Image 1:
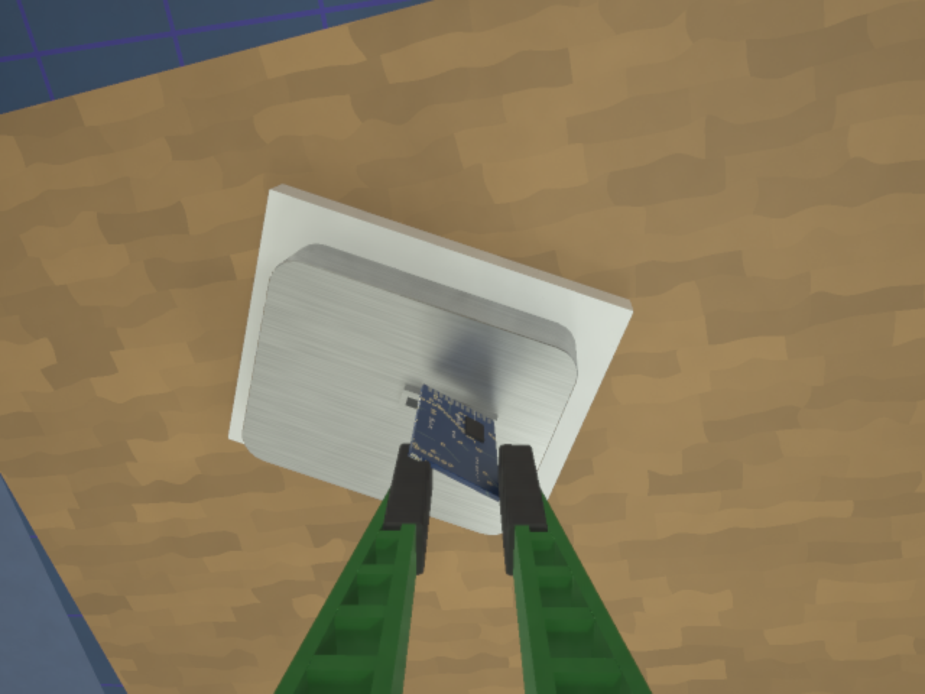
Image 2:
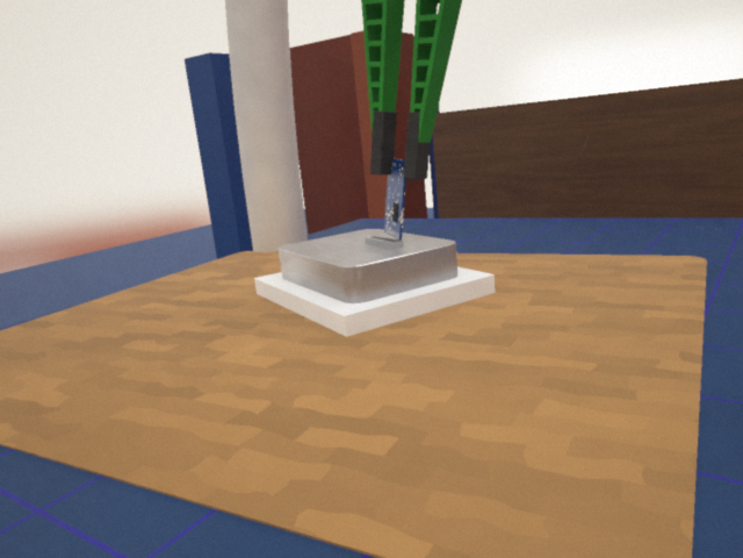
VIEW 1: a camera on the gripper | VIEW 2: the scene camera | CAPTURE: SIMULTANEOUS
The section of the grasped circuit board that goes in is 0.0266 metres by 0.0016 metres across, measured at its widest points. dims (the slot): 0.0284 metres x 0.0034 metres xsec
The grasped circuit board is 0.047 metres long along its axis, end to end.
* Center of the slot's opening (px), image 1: x=447, y=414
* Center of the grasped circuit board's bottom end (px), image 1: x=458, y=404
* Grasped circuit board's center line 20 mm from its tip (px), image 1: x=456, y=430
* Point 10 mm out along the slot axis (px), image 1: x=442, y=430
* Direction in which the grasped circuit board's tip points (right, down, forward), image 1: [0.01, -0.31, 0.95]
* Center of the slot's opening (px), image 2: x=383, y=238
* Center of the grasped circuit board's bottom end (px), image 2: x=392, y=235
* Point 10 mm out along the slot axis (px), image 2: x=381, y=223
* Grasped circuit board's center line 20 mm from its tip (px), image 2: x=394, y=204
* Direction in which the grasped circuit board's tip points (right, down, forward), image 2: [-0.06, 0.97, 0.24]
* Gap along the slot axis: 1.1 mm
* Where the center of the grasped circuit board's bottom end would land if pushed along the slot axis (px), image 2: x=392, y=237
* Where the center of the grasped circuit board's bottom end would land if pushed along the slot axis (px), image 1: x=458, y=402
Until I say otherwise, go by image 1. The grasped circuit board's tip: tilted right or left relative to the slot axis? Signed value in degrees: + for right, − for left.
-5
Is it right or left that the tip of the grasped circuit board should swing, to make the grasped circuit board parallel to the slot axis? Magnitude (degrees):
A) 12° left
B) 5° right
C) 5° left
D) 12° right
B
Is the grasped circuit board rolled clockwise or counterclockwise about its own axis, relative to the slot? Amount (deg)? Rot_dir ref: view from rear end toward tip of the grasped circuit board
12° clockwise
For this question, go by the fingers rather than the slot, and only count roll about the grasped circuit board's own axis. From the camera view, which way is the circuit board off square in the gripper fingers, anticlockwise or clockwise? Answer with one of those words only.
clockwise
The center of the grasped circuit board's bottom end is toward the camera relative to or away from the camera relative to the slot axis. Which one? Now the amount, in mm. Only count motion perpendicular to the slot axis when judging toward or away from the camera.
5.6 mm toward
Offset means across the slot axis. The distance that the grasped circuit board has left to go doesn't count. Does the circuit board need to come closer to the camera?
No.
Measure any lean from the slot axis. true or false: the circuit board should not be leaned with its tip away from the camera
true
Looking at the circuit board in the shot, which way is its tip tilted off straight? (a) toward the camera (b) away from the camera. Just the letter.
b
